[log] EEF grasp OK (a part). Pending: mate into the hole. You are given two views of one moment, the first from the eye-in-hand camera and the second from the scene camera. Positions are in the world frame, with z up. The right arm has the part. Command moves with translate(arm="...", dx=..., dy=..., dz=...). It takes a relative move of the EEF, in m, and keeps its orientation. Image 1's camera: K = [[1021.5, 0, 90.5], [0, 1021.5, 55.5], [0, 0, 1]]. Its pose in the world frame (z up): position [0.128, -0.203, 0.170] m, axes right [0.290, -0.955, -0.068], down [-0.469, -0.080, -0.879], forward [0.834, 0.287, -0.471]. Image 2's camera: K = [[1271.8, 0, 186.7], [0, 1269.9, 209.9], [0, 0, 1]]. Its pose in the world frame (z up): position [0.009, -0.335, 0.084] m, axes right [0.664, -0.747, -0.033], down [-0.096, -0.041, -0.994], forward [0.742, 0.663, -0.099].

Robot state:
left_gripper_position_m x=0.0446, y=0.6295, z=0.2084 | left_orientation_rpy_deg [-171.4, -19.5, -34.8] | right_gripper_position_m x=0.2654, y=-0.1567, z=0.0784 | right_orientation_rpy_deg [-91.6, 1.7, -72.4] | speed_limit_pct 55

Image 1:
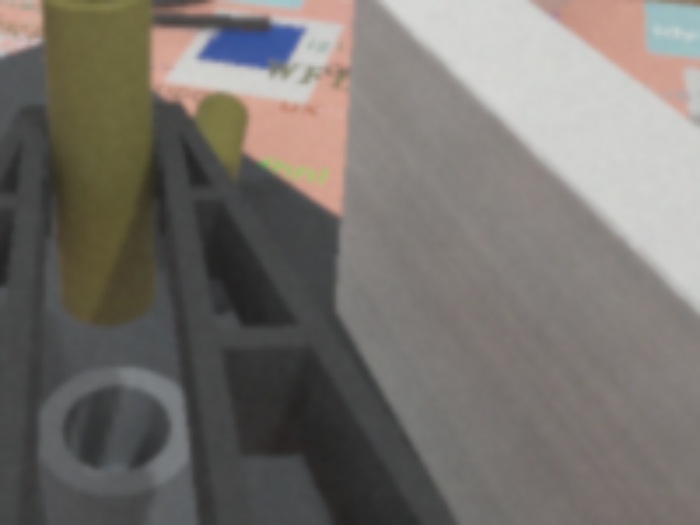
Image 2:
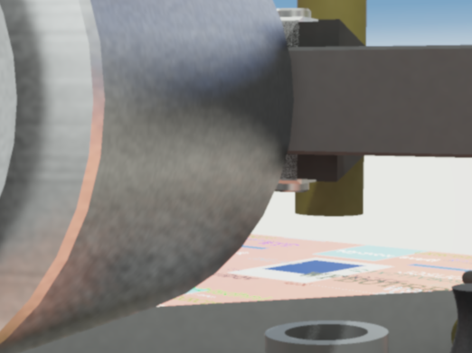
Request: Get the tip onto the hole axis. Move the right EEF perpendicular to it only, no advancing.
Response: translate(arm="right", dx=-0.0034, dy=-0.0009, dz=0.0000)
